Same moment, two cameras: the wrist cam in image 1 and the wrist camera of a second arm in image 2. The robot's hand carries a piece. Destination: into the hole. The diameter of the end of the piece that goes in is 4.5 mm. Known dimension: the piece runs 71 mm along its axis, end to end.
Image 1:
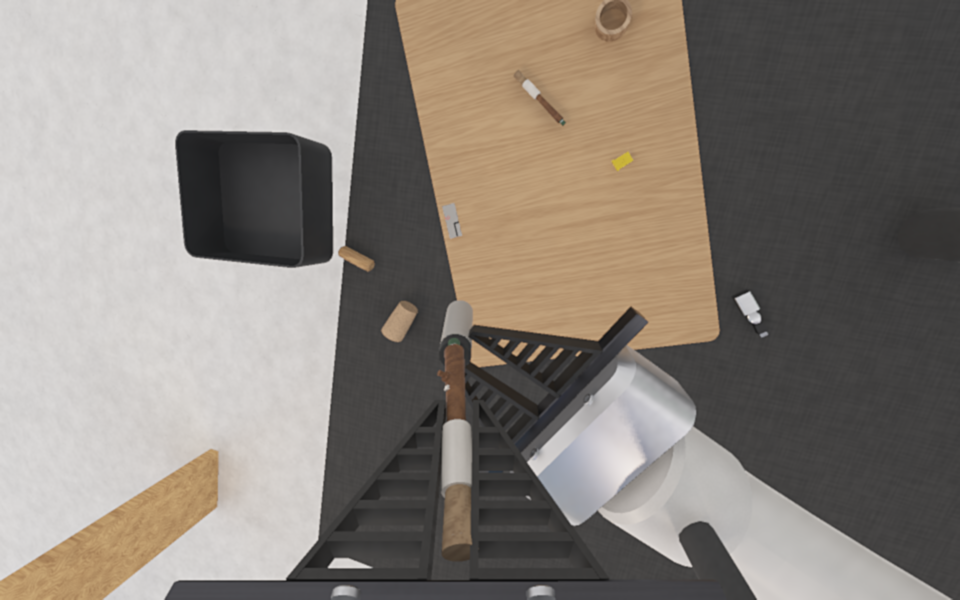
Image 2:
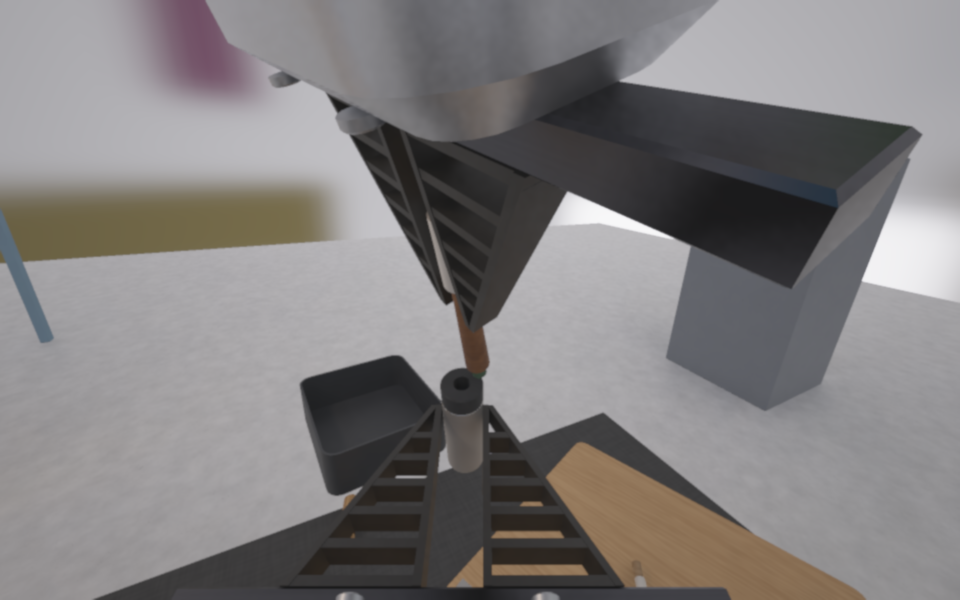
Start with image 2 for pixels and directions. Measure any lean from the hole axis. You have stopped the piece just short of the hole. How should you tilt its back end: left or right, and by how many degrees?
Right, 6°

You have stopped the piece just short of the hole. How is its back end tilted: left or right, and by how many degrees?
Left, 6°

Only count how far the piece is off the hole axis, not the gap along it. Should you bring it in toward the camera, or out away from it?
In toward the camera

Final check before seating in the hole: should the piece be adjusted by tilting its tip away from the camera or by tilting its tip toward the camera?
It should be adjusted by tilting its tip 9° toward the camera.

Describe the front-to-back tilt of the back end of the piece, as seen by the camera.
Leaning toward the camera

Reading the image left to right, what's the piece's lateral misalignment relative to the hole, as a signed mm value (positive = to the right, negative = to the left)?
+5 mm

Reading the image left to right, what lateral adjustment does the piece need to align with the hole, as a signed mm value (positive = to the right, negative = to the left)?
-5 mm

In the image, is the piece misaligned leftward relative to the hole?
No
